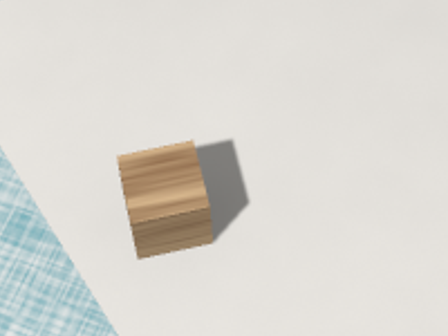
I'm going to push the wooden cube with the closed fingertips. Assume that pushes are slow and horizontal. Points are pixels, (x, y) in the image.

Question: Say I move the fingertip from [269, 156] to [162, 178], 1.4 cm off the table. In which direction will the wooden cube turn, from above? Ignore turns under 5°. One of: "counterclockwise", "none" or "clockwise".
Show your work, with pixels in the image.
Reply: In the image, it goes mostly left.
The center of mass is at [165, 200]. Projected to the push's height, it's at [164, 196].
The push's line passes above the center of mass.
Pushing left, above the center of mass, turns it counterclockwise.
Answer: counterclockwise
